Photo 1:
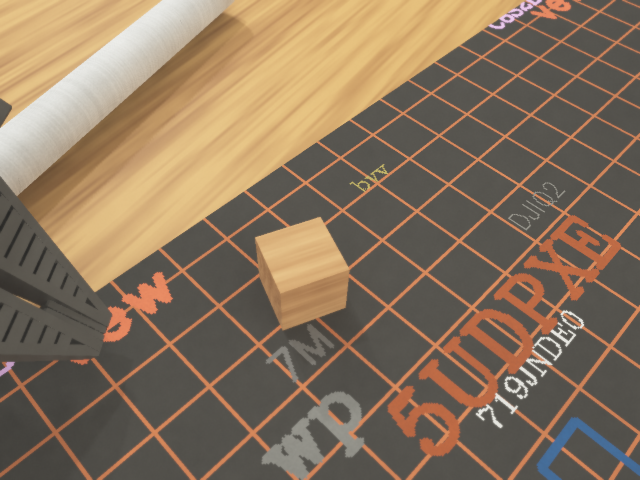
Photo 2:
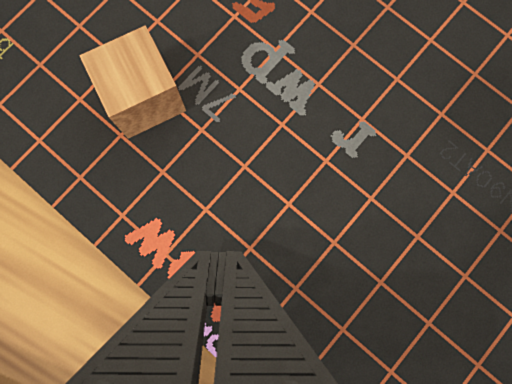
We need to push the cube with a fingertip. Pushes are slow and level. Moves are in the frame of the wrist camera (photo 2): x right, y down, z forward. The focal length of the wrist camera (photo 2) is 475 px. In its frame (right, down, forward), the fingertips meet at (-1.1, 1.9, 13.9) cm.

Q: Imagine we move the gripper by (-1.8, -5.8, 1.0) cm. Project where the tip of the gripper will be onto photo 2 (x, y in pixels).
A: (164, 67)

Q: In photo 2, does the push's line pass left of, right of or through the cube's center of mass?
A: Right of it

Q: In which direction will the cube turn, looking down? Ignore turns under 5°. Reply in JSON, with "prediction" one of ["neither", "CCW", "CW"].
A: {"prediction": "CCW"}

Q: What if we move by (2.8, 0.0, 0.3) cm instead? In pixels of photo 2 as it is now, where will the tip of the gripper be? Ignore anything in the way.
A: (314, 255)

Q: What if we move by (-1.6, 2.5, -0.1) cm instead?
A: (163, 342)
